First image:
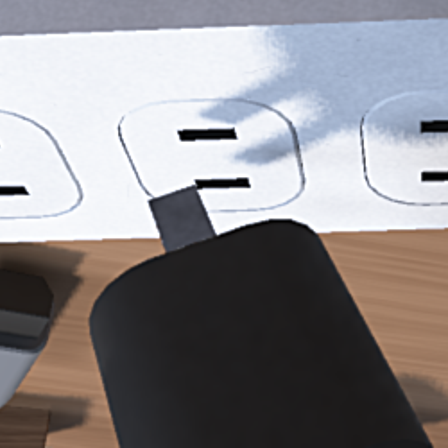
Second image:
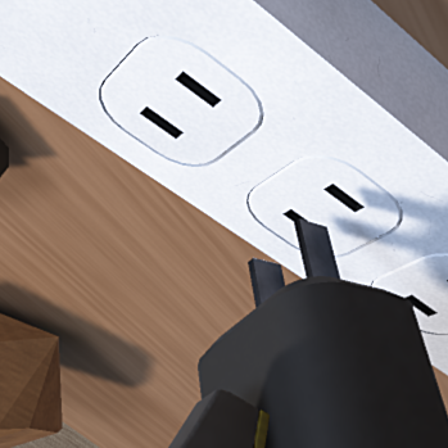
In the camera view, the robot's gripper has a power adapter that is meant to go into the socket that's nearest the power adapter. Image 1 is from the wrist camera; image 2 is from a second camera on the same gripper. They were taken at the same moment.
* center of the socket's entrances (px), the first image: [215, 160]
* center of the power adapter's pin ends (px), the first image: [179, 228]
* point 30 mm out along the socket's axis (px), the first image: [193, 379]
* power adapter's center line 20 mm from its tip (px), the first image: [224, 344]
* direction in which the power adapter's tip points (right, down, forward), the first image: [-0.40, -0.51, 0.76]
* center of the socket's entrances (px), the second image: [322, 210]
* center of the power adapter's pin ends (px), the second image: [286, 242]
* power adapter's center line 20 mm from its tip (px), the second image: [310, 349]
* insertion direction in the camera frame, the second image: [0.20, -0.70, 0.68]
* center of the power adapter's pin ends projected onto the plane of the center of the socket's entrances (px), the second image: [303, 200]
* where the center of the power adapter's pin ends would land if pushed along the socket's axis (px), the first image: [187, 164]
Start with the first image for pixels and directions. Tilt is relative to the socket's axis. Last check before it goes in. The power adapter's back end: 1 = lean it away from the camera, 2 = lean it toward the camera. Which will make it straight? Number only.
1
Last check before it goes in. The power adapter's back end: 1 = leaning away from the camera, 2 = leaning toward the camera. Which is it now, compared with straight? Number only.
2
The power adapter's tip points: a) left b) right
a
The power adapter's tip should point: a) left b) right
b
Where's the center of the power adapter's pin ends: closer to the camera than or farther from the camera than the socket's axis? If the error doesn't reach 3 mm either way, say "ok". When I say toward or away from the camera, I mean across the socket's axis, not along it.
ok
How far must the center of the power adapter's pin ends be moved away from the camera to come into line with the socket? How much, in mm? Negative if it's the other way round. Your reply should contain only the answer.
-1.8
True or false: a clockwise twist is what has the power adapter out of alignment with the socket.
True
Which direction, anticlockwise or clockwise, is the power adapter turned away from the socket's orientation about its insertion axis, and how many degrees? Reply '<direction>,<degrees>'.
clockwise,3
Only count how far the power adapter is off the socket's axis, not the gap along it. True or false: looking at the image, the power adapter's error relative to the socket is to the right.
False
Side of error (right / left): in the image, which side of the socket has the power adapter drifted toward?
Left
